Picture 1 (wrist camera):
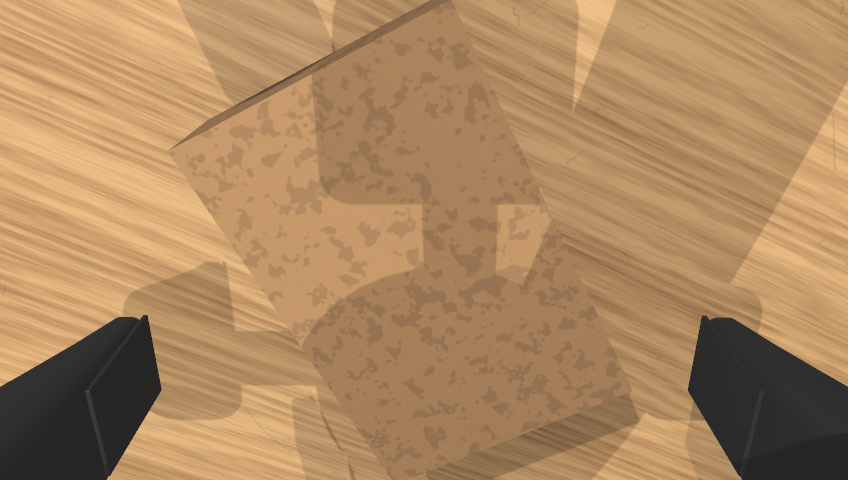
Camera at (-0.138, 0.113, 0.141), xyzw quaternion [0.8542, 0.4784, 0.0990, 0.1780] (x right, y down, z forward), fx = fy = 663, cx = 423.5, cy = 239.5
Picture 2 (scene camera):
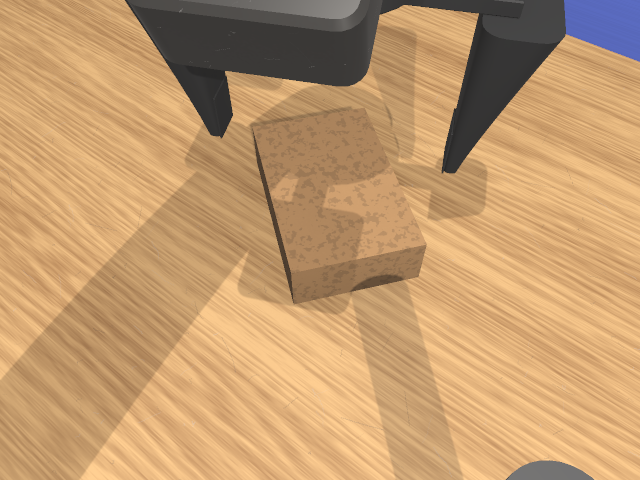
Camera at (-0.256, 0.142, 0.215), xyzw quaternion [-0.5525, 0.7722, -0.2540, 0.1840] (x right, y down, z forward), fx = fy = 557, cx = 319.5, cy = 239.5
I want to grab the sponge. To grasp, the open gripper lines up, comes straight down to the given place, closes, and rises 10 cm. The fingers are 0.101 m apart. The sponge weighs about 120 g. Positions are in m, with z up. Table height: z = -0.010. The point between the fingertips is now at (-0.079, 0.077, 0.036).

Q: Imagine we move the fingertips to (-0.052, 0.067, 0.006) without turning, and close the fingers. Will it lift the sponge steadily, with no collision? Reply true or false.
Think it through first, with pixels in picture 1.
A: Open fingertips: (244, 382) and (656, 383)
Their height above the table: 0.016 m
Way in: clear.
The fingers overlap it by 0.010 m from their tips.
Width at the pads: 0.069 m
Once gripped, the pads press on it about 10° from head-on.
Weight: about 120 g
Center of mass: (419, 254), 0.035 m horizontally from the middle of where it's gripped
The pads can hold that.
Answer: true
